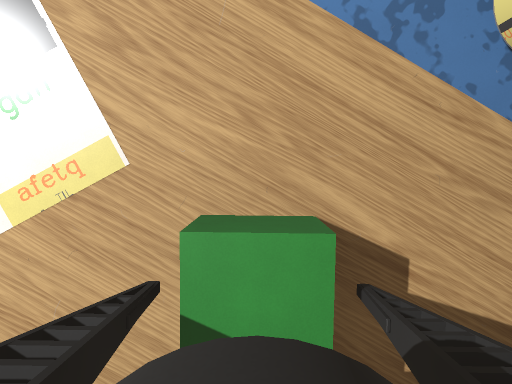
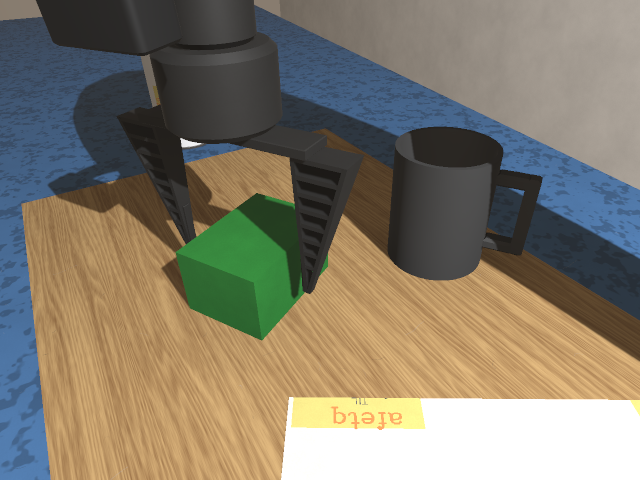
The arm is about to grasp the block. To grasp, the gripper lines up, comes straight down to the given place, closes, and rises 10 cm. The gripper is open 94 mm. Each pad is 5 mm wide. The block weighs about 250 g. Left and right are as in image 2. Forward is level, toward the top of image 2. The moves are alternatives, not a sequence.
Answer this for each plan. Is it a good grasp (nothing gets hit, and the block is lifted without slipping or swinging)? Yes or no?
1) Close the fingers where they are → Yes
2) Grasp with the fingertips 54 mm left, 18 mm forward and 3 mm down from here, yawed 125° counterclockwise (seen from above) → No
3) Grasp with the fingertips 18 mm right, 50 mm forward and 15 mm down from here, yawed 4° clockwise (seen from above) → Yes
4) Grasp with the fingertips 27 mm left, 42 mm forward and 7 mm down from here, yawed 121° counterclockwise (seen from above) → No
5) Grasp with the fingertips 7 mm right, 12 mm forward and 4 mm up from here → Yes
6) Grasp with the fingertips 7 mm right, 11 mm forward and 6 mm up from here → Yes
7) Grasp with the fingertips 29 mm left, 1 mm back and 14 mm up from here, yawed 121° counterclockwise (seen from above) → No
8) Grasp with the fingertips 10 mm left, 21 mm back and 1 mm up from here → Yes
